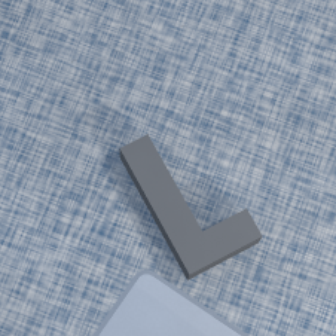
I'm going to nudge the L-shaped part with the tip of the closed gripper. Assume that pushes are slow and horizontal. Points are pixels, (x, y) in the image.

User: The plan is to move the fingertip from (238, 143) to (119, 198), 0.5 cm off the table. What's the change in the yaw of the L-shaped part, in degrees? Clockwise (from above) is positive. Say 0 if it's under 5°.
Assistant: -45
